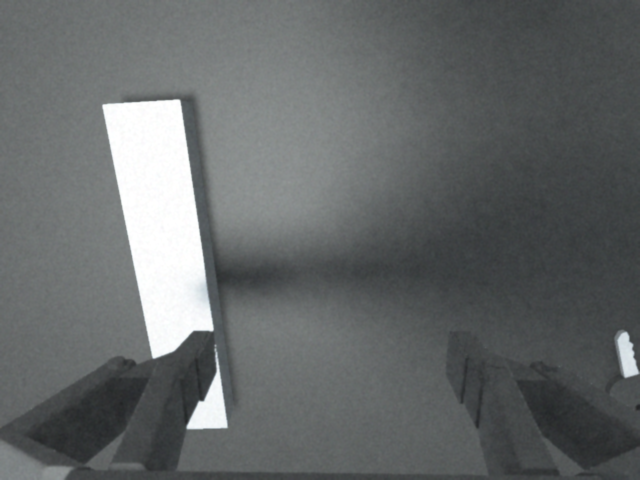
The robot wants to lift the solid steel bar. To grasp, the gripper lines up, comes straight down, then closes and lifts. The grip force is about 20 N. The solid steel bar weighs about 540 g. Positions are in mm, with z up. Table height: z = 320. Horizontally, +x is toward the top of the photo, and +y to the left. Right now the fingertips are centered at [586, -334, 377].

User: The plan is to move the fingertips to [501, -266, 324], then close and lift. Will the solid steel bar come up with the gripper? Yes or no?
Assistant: No

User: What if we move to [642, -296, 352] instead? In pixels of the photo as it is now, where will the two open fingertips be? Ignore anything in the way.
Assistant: [119, 178] and [336, 177]

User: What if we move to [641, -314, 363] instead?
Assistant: [156, 185] and [391, 184]

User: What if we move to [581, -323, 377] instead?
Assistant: [185, 361] and [413, 362]

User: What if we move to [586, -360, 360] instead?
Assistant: [294, 327] and [502, 328]
